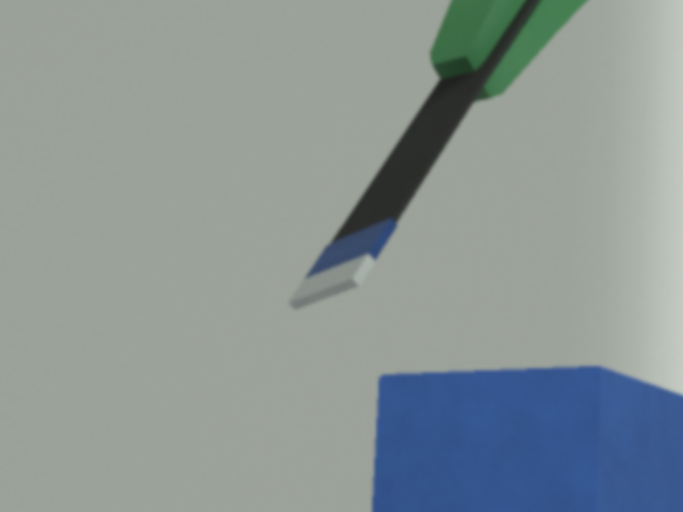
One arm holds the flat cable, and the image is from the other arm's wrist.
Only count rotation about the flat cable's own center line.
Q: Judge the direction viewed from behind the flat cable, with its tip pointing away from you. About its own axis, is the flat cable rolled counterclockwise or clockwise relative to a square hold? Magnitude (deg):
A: Clockwise, 12°
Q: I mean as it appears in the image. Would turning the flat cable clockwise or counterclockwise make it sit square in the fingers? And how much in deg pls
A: Clockwise, 12°
